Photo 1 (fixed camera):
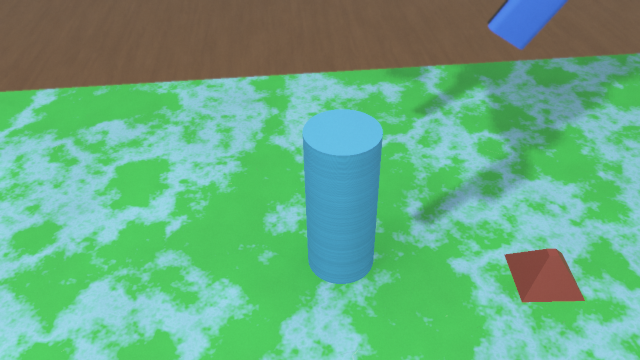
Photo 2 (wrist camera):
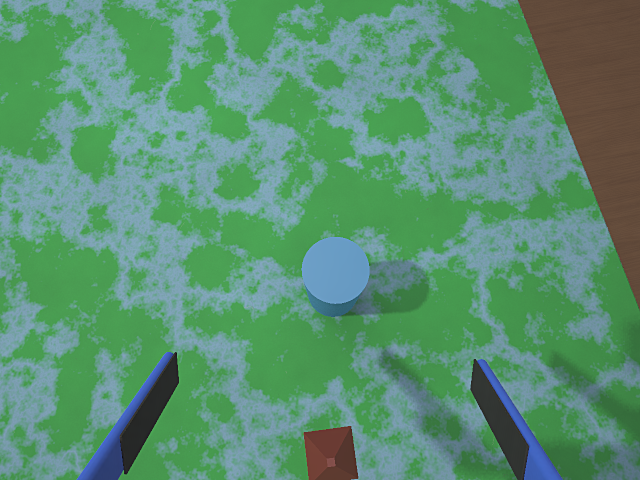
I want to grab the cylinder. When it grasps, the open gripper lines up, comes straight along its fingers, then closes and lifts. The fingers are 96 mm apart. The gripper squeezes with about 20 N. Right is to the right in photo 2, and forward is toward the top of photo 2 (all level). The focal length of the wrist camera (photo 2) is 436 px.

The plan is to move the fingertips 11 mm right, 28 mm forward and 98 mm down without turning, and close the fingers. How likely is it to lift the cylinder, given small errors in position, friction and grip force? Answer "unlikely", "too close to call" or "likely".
unlikely

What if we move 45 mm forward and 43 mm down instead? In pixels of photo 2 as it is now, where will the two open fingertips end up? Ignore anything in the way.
(217, 259) and (431, 264)

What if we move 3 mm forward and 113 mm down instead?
(241, 355) and (407, 358)

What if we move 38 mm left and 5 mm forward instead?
(64, 351) and (353, 357)

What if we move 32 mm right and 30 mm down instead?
(283, 364) and (528, 370)

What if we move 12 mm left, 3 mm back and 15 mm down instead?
(158, 375) and (426, 381)

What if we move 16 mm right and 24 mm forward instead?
(230, 293) and (512, 299)
